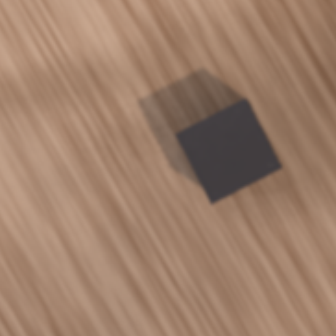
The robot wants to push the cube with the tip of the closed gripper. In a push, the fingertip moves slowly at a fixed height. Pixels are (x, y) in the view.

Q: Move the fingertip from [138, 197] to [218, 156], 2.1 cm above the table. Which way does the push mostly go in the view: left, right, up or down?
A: right

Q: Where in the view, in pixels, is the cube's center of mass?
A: [230, 150]

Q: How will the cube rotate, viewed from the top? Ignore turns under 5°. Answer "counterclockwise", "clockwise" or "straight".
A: straight
